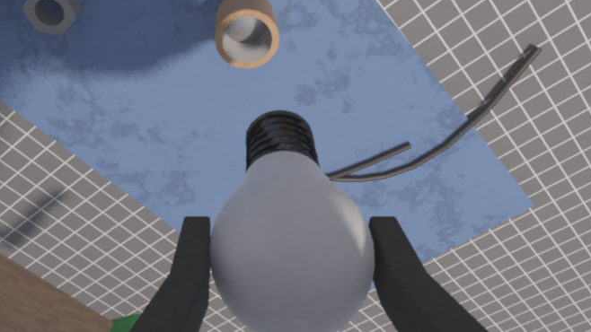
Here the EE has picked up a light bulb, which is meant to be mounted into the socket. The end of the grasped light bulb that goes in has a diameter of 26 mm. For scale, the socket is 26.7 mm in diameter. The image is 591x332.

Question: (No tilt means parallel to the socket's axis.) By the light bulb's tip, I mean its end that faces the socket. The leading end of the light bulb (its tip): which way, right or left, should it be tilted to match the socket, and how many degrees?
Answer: Left, 2.3°

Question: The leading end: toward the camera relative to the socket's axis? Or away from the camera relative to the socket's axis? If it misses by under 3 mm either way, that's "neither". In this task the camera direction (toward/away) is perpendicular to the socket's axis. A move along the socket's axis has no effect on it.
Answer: Away

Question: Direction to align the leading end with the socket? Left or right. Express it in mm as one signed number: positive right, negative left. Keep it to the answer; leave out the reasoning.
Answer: -8.9

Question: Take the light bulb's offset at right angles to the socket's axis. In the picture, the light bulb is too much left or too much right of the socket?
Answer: Too much right

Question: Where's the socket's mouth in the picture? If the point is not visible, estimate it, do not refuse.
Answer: [247, 40]

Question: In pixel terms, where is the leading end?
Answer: [279, 136]

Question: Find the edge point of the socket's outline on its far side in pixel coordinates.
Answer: [250, 62]

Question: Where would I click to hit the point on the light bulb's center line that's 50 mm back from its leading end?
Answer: [288, 238]

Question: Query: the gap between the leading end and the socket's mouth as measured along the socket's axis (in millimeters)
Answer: 79.9 mm

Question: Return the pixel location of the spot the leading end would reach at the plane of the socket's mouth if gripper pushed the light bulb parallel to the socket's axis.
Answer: [264, 48]
